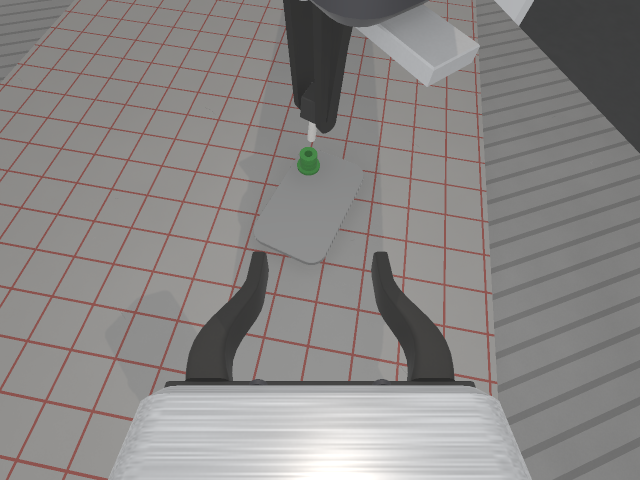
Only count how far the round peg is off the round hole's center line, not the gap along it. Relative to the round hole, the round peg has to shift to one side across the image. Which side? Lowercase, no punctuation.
left
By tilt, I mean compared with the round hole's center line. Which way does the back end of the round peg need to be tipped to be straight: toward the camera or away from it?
The back end needs to be tipped away from the camera.
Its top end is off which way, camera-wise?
Toward the camera.
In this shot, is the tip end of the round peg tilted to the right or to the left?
It's tilted to the left.
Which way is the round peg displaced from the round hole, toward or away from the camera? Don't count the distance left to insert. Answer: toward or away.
away
